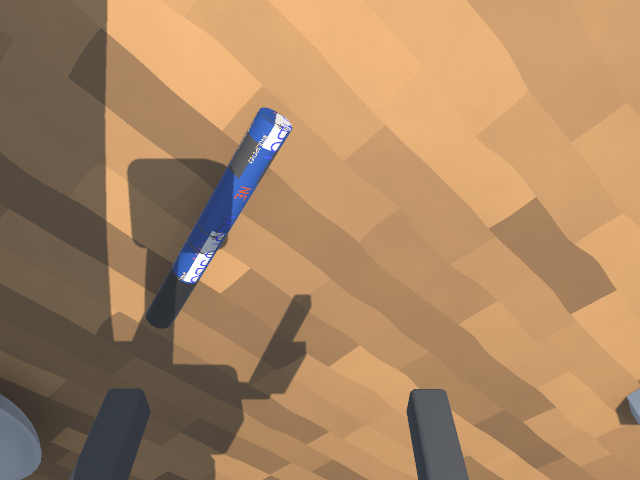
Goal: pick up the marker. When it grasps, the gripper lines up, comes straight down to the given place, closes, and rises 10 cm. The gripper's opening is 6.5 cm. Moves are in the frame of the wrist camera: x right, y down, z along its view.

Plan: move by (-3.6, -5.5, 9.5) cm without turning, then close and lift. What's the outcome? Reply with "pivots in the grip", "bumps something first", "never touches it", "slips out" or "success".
never touches it

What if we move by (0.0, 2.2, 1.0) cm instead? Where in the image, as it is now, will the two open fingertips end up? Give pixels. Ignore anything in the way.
(162, 468) and (400, 468)

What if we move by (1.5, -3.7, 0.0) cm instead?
(210, 253) and (469, 254)

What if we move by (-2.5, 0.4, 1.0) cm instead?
(70, 399) and (308, 400)

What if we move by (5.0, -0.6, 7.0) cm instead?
(337, 324) and (498, 324)
